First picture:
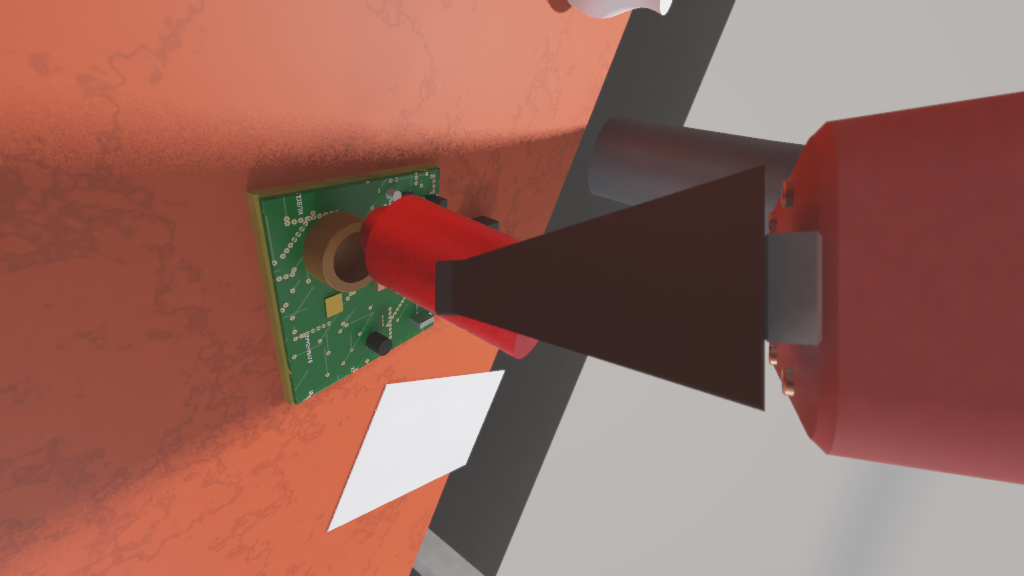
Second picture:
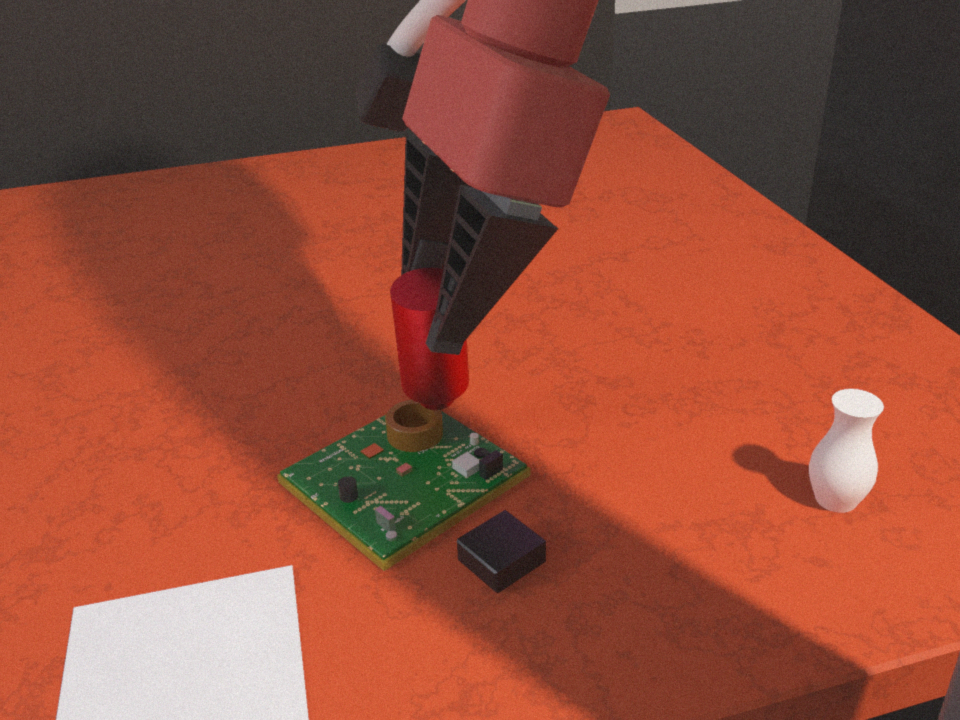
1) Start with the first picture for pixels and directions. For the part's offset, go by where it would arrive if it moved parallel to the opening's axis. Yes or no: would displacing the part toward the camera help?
No
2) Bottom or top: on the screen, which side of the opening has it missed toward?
top
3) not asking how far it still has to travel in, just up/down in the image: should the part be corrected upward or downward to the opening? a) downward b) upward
a
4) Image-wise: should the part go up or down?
Down
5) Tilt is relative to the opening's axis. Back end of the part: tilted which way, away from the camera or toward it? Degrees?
Away from the camera, 7°
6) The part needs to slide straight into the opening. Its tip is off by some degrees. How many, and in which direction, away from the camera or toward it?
7 degrees, toward the camera.
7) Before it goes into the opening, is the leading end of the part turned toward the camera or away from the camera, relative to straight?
toward
